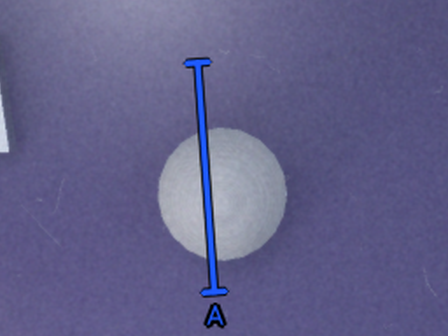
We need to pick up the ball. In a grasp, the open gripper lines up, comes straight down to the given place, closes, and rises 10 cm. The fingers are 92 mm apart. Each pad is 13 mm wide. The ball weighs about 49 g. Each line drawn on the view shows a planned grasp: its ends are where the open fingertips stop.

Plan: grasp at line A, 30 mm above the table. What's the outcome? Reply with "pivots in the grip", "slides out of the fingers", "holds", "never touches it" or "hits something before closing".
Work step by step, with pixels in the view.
Open fingertips: (197, 62) and (214, 291)
Way in: clear.
The fingers overlap it by 24 mm from their tips.
Width at the pads: 52 mm
Once gripped, the pads press on it about 10° from head-on.
Weight: about 49 g
Center of mass: (222, 196), 6 mm horizontally from the middle of where it's gripped
The pads can hold that.
Answer: holds
